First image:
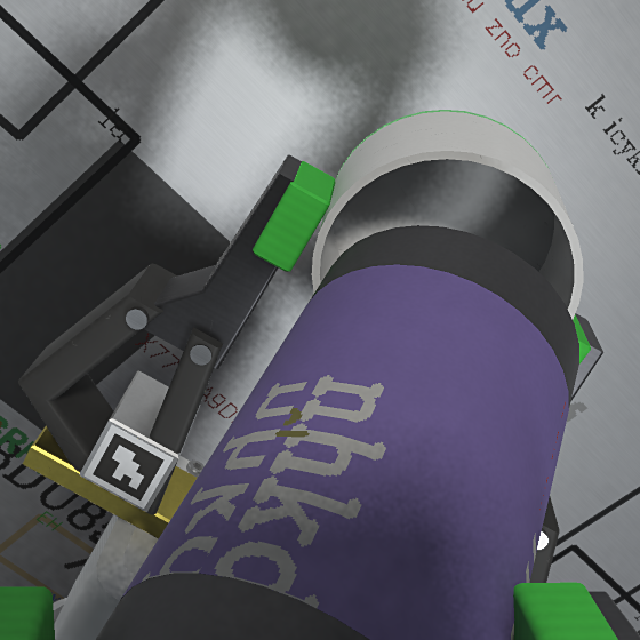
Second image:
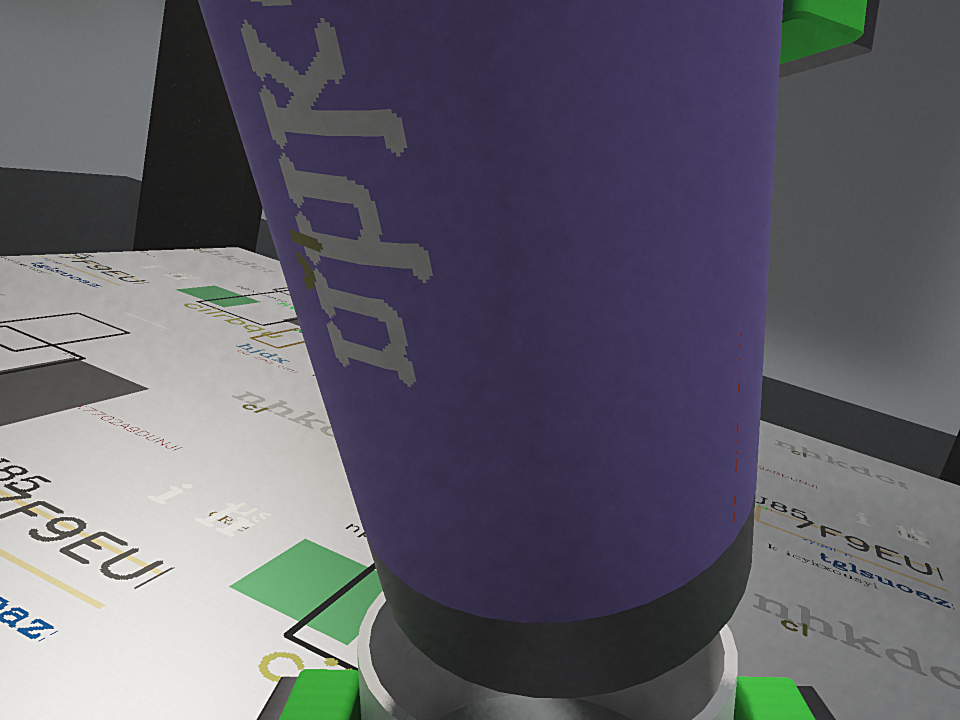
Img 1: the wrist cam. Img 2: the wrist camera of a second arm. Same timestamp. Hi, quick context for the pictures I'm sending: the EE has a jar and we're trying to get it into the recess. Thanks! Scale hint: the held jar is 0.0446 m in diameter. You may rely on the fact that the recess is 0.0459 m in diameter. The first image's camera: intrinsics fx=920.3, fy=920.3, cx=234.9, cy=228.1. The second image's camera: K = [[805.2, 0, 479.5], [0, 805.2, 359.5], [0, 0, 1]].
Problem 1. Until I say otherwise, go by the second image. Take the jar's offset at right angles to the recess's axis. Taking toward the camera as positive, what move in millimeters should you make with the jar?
-3 mm
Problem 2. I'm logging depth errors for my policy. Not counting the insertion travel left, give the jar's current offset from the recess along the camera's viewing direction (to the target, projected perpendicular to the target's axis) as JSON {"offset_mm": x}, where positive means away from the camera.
{"offset_mm": -3}
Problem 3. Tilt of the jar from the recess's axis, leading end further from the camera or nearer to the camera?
Further
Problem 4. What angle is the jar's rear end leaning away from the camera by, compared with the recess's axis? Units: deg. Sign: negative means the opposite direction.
-18
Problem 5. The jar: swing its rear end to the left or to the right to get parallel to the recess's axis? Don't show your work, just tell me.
Right
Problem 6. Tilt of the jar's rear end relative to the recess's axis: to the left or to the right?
Left
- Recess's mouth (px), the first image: (443, 278)
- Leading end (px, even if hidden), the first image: (444, 330)
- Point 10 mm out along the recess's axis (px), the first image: (444, 301)
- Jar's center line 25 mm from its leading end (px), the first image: (403, 428)
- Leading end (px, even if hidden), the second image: (561, 545)
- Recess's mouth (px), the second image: (544, 629)
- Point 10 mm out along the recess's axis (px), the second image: (545, 562)
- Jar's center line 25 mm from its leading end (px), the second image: (540, 381)
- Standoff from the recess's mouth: 14 mm
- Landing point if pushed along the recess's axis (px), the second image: (559, 644)
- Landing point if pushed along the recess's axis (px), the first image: (443, 296)
